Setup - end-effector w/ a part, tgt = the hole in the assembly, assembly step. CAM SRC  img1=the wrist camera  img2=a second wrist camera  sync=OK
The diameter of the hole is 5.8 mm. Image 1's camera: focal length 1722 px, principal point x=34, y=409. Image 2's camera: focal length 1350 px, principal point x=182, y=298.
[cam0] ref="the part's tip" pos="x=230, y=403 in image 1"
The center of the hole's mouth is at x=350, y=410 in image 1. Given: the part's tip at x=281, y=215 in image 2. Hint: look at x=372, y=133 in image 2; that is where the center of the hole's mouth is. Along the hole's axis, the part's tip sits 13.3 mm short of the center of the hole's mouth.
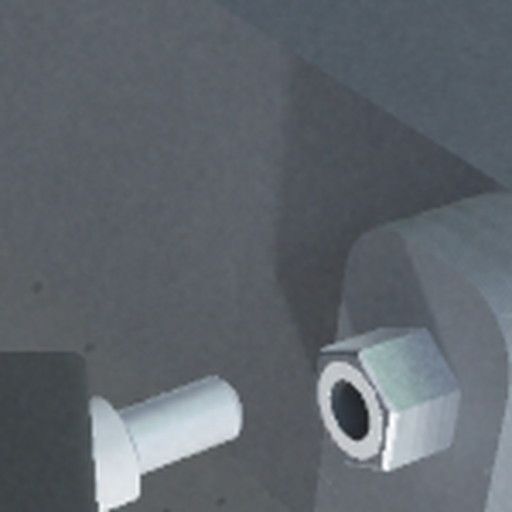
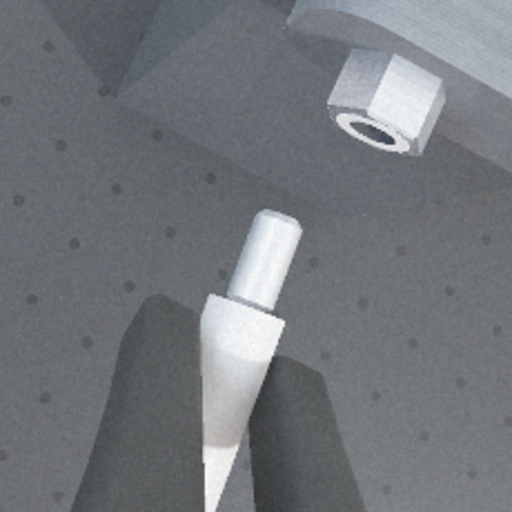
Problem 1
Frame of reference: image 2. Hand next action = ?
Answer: Swing the part's rear end 4° left and 5° toward the camera, pivoting on its tip. Shift the part 5 mm right and 2 mm away from the camera. Then guide it straight in.
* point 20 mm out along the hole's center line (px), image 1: x=160, y=479
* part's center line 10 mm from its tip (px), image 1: x=125, y=444
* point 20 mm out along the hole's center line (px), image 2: x=300, y=291
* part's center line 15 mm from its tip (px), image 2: x=234, y=341
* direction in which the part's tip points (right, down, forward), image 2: [0.35, -0.94, 0.03]
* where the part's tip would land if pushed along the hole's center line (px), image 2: x=330, y=109
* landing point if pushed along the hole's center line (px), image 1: x=357, y=359

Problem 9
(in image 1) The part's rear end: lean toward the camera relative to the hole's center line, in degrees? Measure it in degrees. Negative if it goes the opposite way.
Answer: -6

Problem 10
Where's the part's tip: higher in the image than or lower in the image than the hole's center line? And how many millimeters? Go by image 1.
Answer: 4 mm higher
